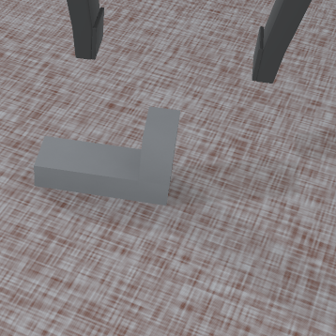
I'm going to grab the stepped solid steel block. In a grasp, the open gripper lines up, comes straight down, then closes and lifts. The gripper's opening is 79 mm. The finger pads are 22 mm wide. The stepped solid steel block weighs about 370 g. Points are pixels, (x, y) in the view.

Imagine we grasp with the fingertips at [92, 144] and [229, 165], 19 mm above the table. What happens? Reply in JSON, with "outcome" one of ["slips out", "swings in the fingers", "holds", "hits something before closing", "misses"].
{"outcome": "holds"}
